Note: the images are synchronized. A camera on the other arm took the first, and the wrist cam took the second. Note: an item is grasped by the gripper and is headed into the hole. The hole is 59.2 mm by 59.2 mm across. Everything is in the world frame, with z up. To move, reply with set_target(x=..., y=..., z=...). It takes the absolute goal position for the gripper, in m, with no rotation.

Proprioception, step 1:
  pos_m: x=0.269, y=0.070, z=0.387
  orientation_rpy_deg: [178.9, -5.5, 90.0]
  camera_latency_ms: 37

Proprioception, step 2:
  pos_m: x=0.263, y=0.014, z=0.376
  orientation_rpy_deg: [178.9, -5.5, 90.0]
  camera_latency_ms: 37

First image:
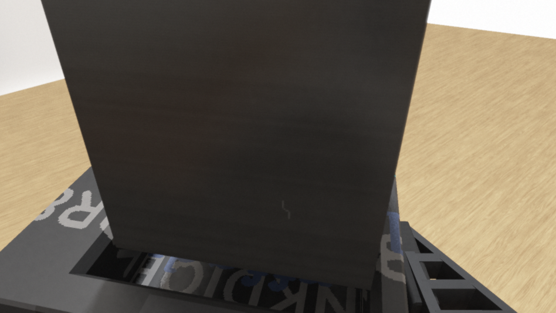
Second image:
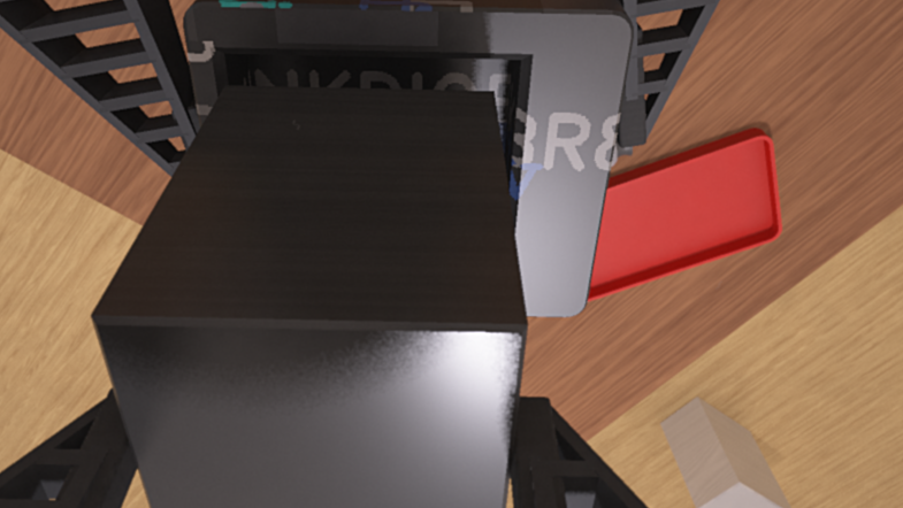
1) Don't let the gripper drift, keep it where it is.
set_target(x=0.263, y=0.014, z=0.376)

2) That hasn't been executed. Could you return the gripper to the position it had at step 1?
set_target(x=0.269, y=0.070, z=0.387)
